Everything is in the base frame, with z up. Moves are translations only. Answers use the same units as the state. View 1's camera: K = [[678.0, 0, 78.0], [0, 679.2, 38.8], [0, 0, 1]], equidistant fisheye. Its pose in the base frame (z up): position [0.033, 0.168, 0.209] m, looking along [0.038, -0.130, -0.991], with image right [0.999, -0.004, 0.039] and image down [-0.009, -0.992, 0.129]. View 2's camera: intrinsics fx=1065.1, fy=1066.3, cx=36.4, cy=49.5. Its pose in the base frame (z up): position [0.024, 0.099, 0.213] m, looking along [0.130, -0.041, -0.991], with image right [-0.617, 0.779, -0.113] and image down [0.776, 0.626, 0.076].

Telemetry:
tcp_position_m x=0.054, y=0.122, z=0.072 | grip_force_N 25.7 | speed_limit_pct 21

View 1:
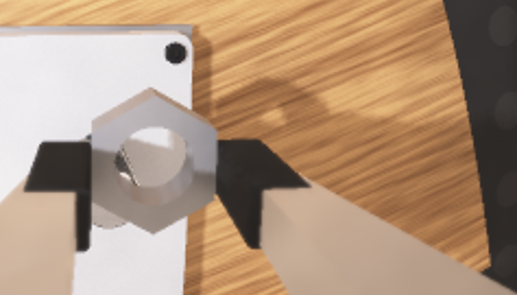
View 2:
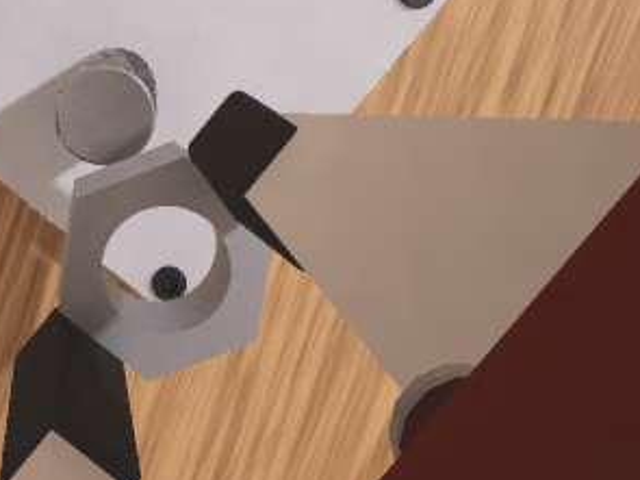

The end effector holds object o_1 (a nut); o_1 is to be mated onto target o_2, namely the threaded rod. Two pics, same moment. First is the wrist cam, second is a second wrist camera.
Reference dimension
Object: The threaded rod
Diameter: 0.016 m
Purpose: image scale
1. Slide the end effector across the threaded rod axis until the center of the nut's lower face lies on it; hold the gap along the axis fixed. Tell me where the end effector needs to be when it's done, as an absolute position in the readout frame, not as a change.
x=0.046, y=0.106, z=0.072

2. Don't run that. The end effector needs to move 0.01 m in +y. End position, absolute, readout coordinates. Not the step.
x=0.054, y=0.132, z=0.072

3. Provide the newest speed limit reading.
21%
